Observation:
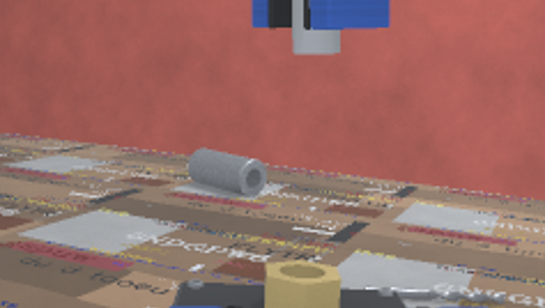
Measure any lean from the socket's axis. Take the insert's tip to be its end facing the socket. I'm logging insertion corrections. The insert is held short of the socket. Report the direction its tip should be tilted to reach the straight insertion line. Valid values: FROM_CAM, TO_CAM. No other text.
TO_CAM
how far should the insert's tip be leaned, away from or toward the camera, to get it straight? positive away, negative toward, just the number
-5°
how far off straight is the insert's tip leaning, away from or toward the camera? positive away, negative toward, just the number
+5°
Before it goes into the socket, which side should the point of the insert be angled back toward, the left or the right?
It should be angled back toward the left.
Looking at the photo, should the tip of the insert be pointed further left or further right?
It should be pointed further left.
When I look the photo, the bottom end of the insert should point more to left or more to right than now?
left
